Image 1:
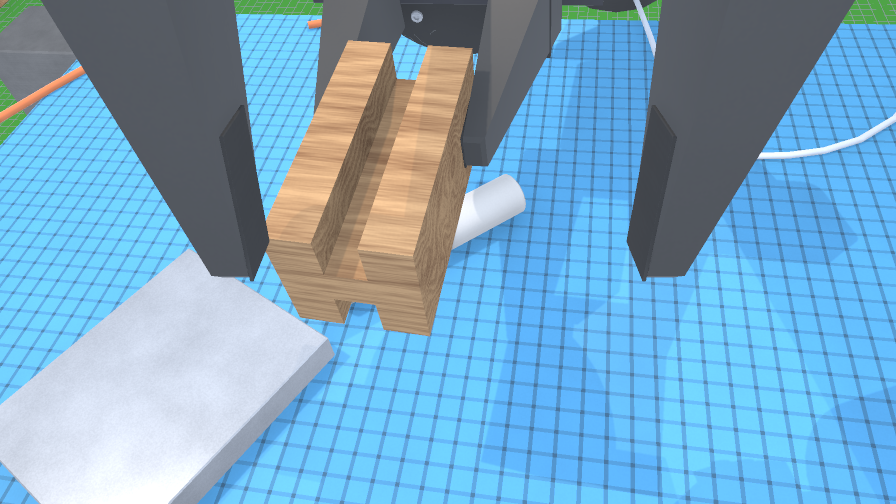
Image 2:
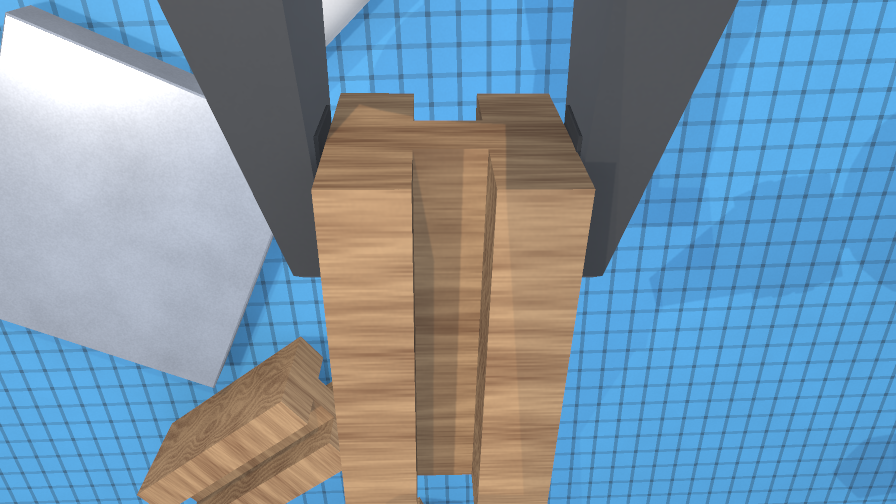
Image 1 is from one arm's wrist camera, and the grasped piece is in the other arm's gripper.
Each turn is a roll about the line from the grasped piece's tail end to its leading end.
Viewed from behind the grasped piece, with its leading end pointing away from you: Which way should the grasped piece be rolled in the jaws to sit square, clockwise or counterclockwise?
Clockwise
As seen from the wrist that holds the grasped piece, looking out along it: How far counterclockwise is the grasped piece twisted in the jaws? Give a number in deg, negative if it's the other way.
2
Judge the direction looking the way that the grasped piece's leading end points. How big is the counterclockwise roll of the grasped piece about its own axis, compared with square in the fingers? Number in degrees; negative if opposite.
2
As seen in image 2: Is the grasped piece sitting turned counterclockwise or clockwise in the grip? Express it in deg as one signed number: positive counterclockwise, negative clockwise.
2
